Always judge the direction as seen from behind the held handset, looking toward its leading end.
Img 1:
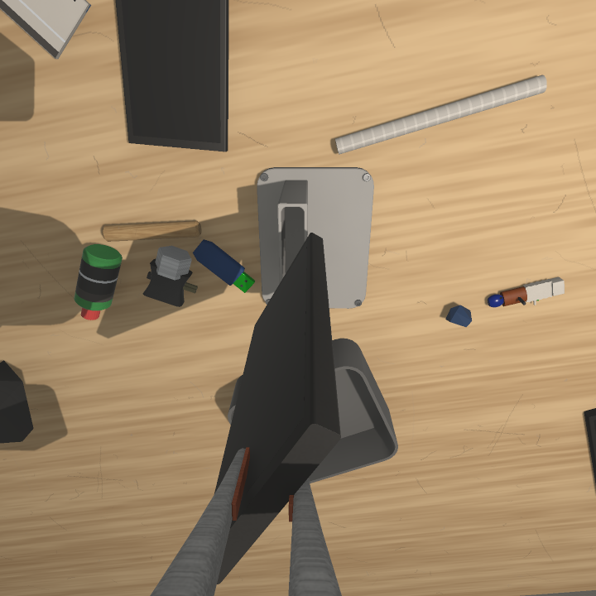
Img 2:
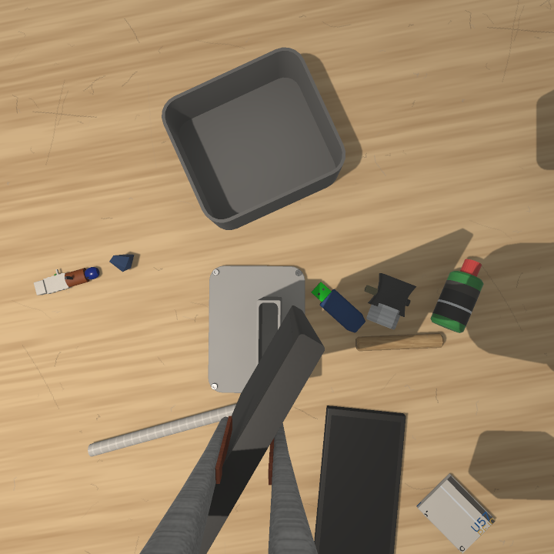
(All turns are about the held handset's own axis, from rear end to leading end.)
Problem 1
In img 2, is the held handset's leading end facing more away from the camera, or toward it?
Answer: away
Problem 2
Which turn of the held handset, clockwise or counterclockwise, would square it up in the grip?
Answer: counterclockwise
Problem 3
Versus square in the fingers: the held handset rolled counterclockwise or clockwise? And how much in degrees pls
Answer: clockwise, 29.7°
